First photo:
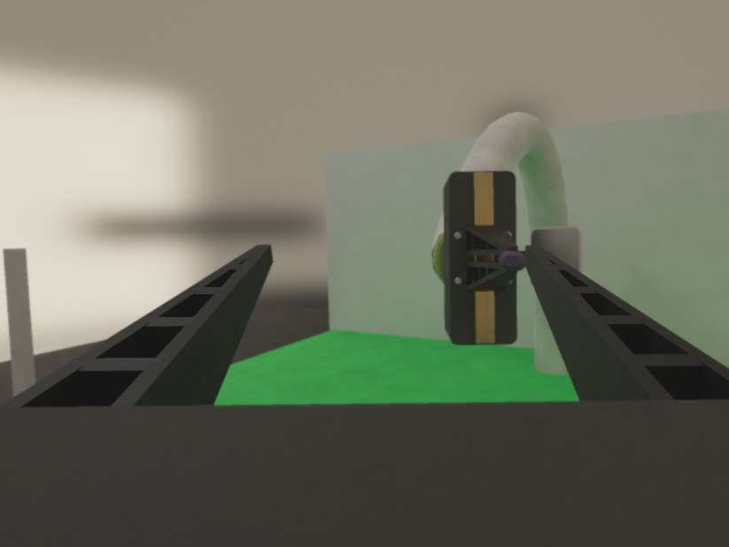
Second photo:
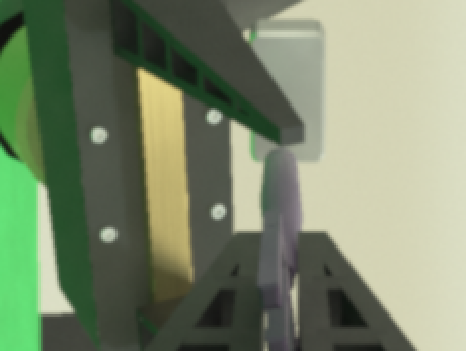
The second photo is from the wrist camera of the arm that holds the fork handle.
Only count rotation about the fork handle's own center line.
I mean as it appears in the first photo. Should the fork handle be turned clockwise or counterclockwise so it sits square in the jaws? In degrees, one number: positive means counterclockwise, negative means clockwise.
8
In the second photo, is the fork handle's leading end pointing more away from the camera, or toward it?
away
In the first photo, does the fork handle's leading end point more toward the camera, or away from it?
toward
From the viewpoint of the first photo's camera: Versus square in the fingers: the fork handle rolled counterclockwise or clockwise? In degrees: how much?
clockwise, 8°
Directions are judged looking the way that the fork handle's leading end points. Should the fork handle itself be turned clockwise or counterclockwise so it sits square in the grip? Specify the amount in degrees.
clockwise, 8°
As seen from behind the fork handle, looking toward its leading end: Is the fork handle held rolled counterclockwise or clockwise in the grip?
counterclockwise
